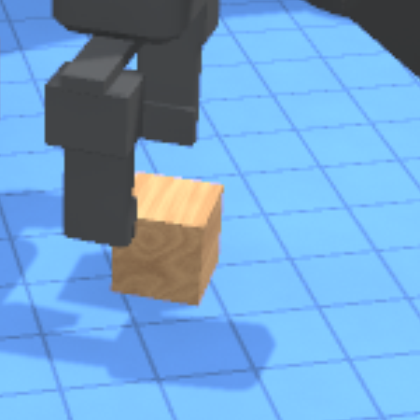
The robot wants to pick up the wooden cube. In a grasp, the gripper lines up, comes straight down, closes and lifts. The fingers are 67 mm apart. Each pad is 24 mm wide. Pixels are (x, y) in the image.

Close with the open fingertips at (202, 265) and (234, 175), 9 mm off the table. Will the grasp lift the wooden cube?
No.
